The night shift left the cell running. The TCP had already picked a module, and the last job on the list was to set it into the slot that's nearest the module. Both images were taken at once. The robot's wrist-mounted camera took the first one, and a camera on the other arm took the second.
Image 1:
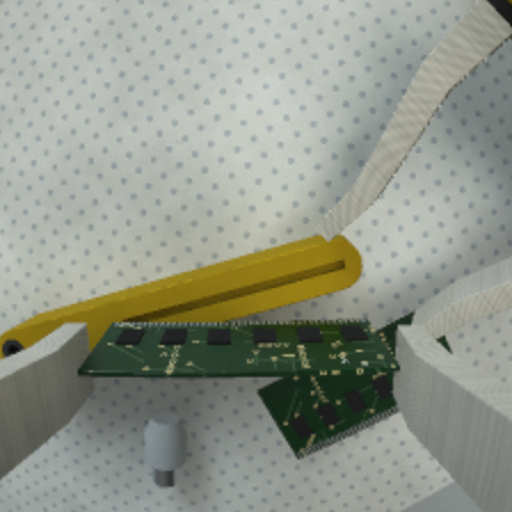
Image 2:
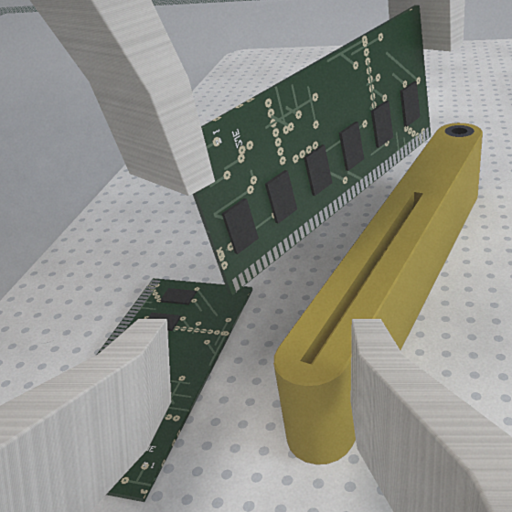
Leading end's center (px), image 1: (239, 323)
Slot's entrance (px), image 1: (229, 295)
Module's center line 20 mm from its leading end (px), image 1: (238, 345)
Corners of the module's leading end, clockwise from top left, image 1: (119, 321), (361, 318), (360, 322), (119, 326)
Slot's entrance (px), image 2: (372, 262)
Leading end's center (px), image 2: (343, 204)
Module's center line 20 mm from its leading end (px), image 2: (331, 141)
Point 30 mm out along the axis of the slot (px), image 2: (369, 174)
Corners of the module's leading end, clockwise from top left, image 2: (234, 288), (423, 139), (427, 139), (238, 290)
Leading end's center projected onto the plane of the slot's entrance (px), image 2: (347, 266)
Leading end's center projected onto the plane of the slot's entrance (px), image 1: (245, 308)

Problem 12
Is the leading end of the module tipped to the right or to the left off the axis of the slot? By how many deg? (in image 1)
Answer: 5° left

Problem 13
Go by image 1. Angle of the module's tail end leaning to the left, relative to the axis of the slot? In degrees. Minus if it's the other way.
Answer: -5

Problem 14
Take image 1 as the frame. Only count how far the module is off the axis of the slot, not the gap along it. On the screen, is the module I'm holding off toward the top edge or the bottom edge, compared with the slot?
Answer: bottom

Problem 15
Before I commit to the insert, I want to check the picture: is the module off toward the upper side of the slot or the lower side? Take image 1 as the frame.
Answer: It's off toward the lower side in the picture.

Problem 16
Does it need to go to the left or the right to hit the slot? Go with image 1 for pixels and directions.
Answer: left

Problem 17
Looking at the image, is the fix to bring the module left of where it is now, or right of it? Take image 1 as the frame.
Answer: The fix is to bring it left.

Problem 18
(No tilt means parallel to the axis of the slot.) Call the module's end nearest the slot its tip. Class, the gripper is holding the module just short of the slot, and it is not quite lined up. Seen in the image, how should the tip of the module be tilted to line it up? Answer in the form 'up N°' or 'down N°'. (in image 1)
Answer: down 4°

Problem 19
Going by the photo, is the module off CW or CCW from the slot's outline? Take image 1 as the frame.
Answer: It's off 16° CW.
